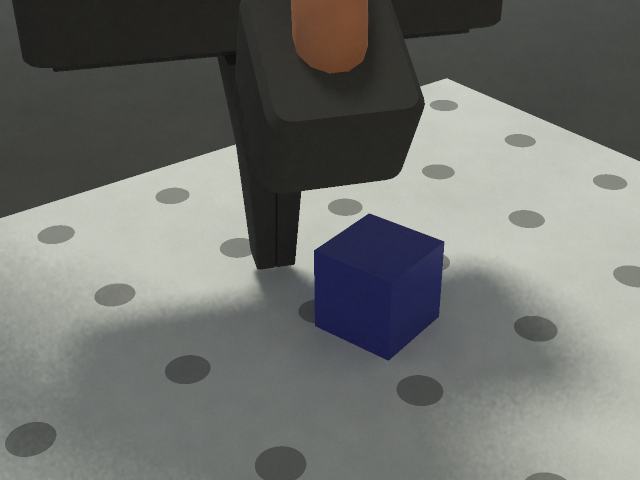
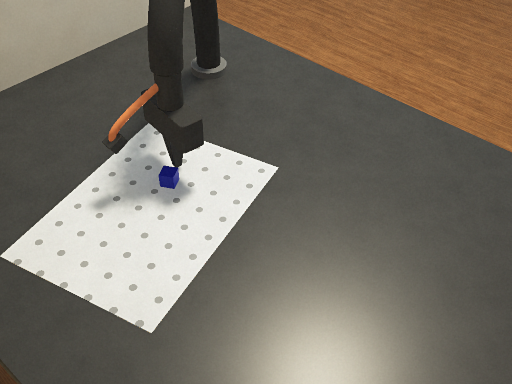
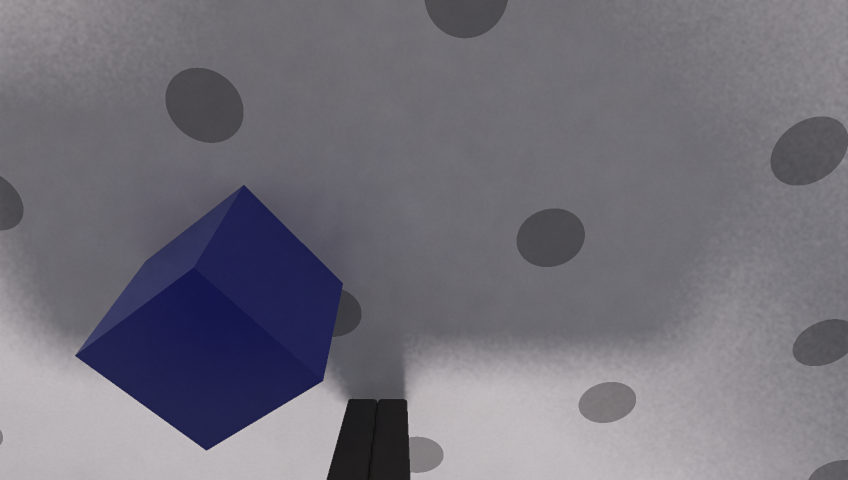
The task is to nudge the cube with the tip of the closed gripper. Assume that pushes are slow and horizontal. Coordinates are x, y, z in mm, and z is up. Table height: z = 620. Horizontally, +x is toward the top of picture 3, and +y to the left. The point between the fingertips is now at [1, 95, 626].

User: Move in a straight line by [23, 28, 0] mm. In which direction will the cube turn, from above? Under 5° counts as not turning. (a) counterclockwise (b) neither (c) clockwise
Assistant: c

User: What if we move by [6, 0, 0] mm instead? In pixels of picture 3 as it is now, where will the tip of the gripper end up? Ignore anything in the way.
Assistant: [377, 397]

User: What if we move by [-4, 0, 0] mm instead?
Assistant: [379, 427]
